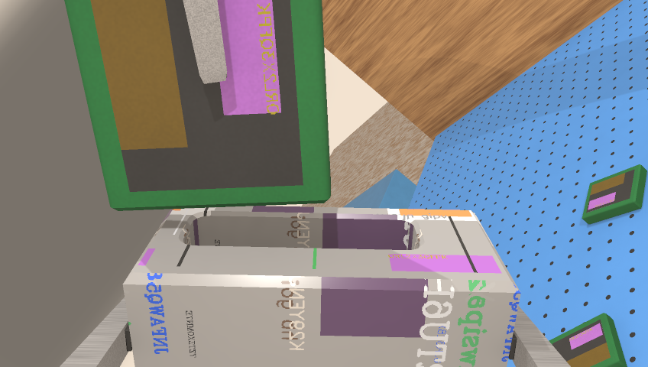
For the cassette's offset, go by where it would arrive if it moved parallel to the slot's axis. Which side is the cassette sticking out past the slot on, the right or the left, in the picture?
left
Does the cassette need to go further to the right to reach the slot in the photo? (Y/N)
Y
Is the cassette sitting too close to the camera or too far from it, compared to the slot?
Too far
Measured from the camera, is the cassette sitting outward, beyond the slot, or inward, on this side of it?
Outward
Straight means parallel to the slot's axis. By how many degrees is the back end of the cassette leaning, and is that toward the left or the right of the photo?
4°, toward the left.
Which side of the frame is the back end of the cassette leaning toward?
Left
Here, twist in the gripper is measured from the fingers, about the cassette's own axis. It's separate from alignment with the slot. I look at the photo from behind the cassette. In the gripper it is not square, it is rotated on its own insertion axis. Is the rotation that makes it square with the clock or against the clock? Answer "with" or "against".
against
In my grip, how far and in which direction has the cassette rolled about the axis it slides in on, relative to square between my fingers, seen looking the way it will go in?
15° clockwise
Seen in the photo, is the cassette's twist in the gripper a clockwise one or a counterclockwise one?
It's a clockwise twist.
